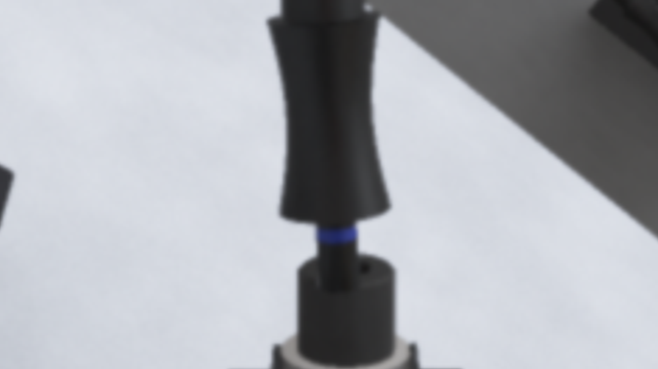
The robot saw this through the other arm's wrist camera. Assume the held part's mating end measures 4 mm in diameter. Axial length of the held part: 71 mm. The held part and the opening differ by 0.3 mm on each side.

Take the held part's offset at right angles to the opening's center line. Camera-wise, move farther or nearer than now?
Farther

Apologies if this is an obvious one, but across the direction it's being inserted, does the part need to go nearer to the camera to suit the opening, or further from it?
further

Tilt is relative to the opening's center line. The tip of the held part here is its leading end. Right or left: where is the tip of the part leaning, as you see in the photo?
right

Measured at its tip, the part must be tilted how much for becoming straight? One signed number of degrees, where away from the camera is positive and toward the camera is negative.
+4°

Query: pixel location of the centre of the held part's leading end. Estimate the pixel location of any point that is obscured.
(339, 286)

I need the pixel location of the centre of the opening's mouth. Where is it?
(346, 267)

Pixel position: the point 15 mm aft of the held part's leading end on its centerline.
(330, 129)

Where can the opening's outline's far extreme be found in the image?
(346, 259)

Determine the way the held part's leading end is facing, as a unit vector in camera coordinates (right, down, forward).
[0.06, 0.99, 0.10]

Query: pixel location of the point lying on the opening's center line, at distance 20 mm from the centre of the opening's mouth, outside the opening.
(348, 68)

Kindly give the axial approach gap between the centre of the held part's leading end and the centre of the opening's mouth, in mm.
0.7

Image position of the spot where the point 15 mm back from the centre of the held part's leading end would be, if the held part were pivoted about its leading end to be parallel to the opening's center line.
(341, 131)

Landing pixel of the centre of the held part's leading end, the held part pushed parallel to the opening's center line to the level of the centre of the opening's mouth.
(339, 294)
